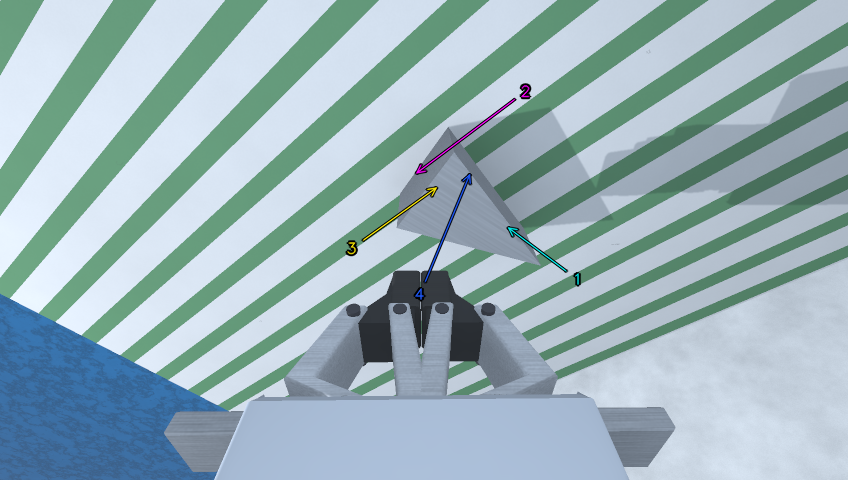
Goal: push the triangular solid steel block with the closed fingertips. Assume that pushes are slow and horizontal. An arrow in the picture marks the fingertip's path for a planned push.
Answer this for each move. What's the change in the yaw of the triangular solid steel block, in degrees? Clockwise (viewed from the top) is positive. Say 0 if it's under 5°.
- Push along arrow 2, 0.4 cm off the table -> -52
